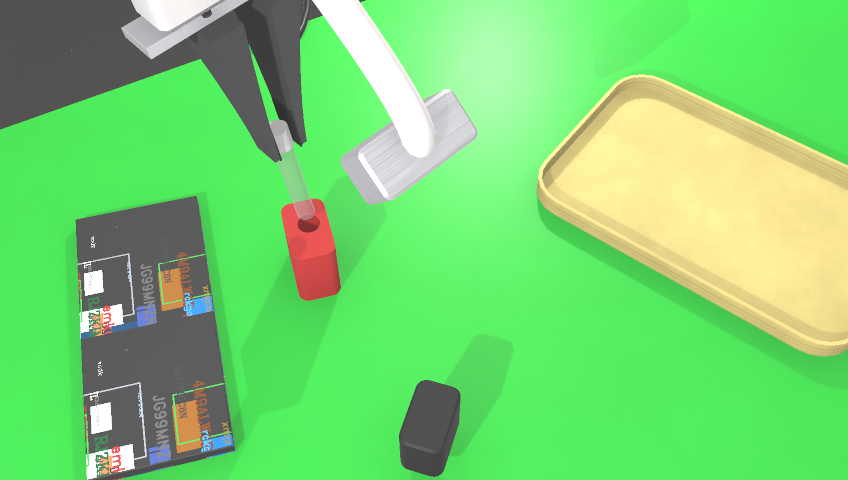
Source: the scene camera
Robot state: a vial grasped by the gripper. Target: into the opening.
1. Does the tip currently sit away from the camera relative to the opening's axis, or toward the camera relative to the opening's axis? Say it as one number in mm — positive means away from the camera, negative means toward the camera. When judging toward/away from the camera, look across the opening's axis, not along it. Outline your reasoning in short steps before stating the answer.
Tip at (306, 213), opening at (308, 223)
Gap along the axis ≈ 8.5 mm
Pushed straight in, it lands at (307, 222)
Its miss has a component of 1.1 px away from the camera
Scale that way ≈ 1.34 px/mm
Offset = 1.1 / 1.34 = 0.8 mm
Final answer: 0.8
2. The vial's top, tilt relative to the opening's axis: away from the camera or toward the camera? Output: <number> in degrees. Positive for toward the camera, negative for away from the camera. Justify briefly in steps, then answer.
If it were straight, the vial would be seen about 39° from end-on
It's seen about 42° from end-on
Its top leans 42 - 39 = 3° away from the camera, so its tip points toward the camera
Final answer: -3
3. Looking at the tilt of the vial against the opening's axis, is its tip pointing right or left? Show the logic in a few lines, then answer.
Tip at (306, 213)
50 mm back along its center line: (285, 153)
If it were straight, that would be at (296, 154)
The difference has a component of 10.9 px left
At about 1.89 px/mm, that's 10.9 / 1.89 = 5.8 mm
Its top leans asin(5.8 / 50) = 7° that way, so its tip points right
Final answer: right
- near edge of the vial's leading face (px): (307, 219)
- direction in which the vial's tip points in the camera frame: [0.13, 0.61, 0.78]
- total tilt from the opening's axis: 7 degrees
